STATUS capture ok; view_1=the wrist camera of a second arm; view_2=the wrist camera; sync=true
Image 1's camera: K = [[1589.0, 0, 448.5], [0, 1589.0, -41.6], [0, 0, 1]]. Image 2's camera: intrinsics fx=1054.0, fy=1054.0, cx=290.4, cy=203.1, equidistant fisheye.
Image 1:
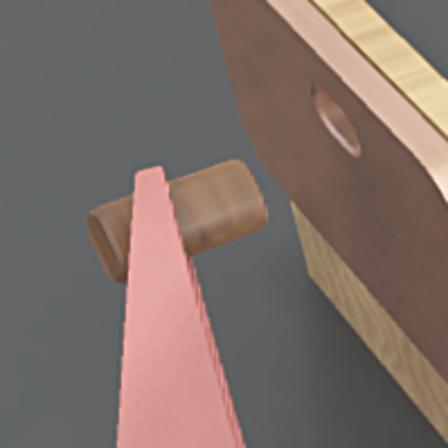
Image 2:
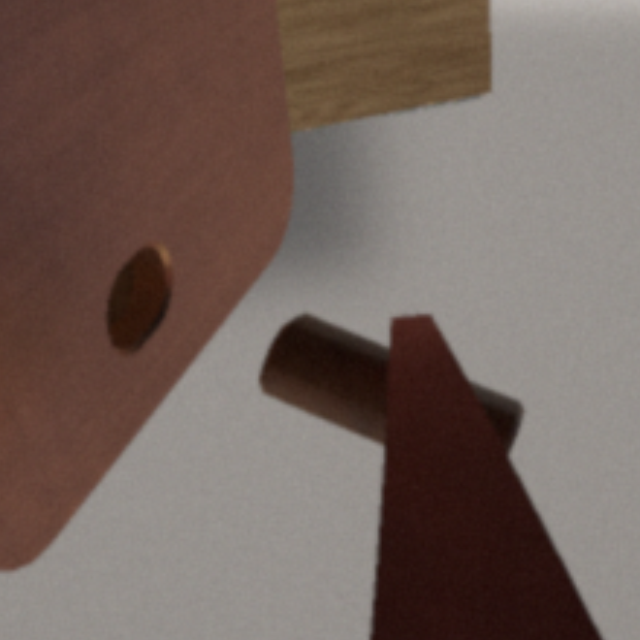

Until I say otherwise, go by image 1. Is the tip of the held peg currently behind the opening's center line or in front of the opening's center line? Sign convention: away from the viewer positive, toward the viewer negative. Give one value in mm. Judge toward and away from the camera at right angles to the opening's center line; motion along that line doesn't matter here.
-3.7
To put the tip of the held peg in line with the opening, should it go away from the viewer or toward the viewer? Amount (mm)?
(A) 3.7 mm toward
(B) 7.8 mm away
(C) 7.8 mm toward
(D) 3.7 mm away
D
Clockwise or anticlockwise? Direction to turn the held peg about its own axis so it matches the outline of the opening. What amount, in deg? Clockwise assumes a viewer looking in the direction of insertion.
Anticlockwise, 24 degrees
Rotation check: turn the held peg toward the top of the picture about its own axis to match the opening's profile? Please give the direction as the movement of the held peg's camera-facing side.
Yes
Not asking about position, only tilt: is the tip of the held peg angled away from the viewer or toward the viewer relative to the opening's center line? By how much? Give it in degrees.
Away, 14 degrees
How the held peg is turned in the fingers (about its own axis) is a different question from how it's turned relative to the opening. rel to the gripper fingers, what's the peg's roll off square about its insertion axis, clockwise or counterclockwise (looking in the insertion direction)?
clockwise
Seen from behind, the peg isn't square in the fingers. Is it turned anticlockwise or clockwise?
clockwise
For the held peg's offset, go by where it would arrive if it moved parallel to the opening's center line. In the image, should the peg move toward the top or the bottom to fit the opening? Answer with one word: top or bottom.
top
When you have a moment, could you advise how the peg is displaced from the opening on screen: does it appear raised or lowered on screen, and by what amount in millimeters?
Lowered, 3.5 mm
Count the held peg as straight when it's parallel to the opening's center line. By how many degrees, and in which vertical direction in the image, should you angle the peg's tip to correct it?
10° up
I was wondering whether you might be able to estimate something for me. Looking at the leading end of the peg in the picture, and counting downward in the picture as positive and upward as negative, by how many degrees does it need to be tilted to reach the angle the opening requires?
-10°
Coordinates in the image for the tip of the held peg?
(250, 193)
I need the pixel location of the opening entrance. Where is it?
(335, 119)
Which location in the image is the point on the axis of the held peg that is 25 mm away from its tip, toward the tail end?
(122, 240)
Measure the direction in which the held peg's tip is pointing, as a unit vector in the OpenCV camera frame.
[0.79, -0.23, 0.57]
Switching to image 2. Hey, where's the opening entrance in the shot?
(141, 298)
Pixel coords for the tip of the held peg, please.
(279, 350)
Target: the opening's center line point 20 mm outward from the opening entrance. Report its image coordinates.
(286, 320)
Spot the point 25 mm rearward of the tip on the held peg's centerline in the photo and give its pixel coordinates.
(480, 434)
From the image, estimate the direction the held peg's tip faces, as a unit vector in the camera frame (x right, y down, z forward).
[-0.90, -0.36, 0.24]
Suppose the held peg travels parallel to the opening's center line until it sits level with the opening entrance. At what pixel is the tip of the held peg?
(122, 323)
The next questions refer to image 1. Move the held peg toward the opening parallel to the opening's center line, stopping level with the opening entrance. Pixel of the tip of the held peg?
(349, 133)
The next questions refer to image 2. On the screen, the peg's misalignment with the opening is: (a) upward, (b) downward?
(b) downward
